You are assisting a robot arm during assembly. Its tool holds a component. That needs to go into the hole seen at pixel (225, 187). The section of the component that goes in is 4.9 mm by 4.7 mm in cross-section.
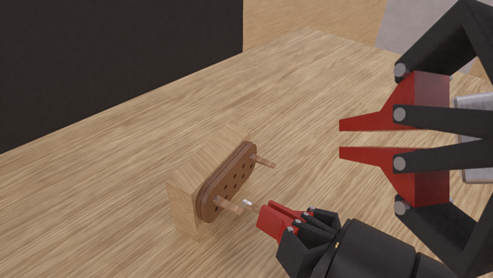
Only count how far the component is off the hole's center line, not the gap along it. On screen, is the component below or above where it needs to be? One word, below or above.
below
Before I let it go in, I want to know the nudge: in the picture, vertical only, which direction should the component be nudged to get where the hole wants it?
Up
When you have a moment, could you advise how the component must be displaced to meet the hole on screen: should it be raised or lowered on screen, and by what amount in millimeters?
Raised, 4.6 mm
